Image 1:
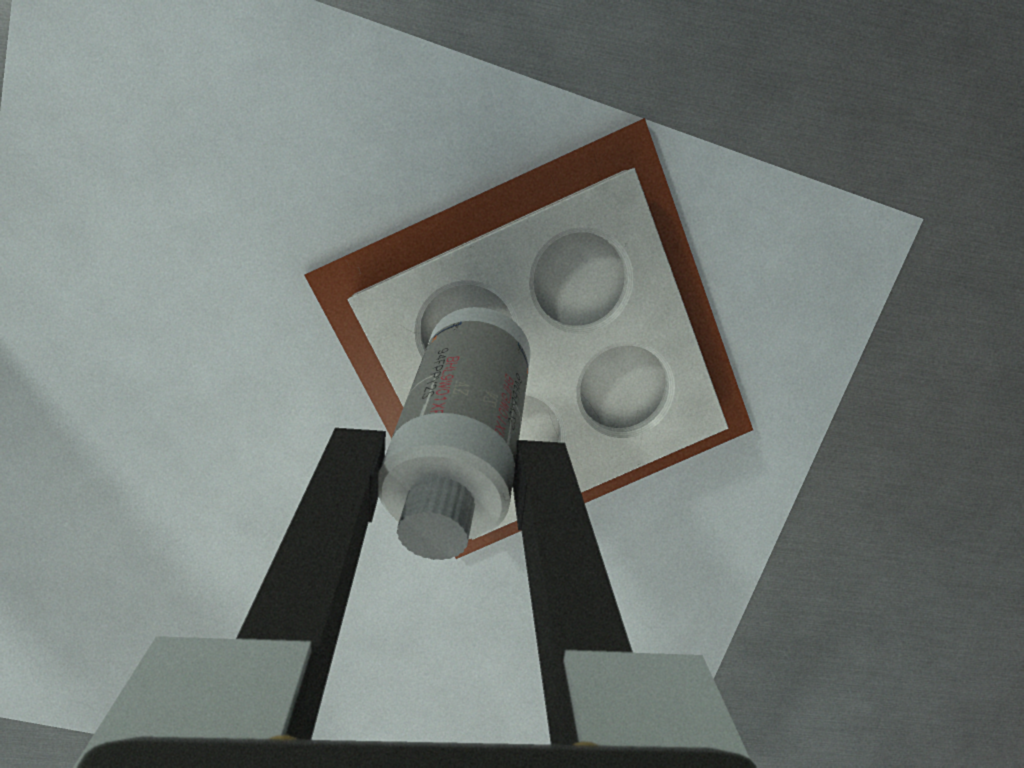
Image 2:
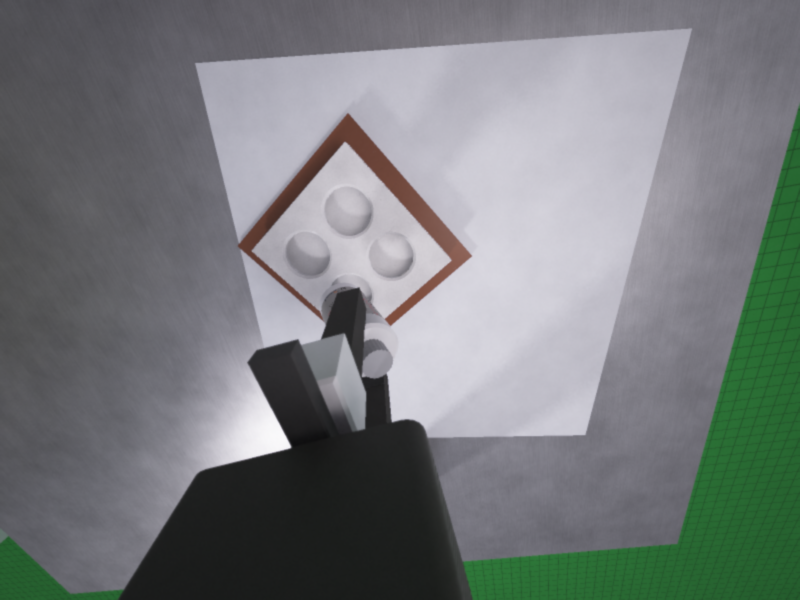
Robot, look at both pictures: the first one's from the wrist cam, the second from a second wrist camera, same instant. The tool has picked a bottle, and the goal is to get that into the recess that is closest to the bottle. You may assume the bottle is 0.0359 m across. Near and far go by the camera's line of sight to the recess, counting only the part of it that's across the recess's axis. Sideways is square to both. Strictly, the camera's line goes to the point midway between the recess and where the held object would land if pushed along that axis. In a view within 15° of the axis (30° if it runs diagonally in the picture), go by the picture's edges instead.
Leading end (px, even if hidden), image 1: (480, 348)
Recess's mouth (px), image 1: (467, 333)
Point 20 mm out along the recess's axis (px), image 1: (467, 343)
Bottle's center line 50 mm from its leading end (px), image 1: (456, 441)
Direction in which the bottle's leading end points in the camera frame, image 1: [0.10, -0.59, 0.80]
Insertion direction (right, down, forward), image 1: [-0.07, -0.27, 0.96]
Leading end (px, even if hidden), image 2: (342, 303)
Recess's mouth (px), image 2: (350, 295)
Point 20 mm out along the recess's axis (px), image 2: (346, 304)
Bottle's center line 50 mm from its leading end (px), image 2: (359, 333)
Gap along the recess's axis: 29.4 mm
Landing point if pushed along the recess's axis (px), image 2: (348, 291)
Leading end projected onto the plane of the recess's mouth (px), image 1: (478, 332)
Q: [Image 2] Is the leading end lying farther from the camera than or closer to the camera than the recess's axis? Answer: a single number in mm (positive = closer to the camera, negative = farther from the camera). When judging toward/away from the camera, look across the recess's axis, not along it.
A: 3.1
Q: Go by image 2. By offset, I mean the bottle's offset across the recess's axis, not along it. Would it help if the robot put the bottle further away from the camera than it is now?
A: Yes
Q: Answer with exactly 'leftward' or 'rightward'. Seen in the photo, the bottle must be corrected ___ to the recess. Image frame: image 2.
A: rightward
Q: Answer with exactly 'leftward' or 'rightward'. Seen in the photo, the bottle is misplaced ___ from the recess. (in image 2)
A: leftward
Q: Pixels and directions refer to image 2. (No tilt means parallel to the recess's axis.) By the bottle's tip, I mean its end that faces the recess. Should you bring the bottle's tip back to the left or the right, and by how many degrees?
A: The right, 21.5°
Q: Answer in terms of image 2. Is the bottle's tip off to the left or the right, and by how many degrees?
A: The left, 21.5°
